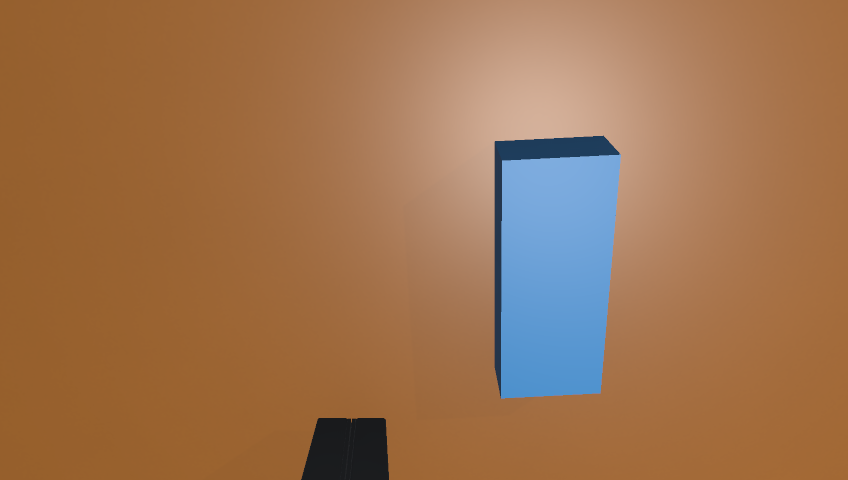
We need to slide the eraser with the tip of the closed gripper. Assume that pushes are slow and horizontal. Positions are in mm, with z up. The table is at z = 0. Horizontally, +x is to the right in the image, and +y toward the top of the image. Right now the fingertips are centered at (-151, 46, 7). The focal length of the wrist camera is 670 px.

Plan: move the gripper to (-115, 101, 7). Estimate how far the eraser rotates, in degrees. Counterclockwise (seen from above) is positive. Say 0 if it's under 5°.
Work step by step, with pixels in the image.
The push goes from (352, 443) to (537, 206).
In the image, it goes mostly up.
The center of mass is at (549, 273).
The push's line passes left of the center of mass.
Pushing up, left of the center of mass, turns it clockwise.
Answer: -13

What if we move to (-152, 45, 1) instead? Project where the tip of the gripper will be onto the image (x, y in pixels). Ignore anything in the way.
(349, 431)

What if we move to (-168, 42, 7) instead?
(271, 460)
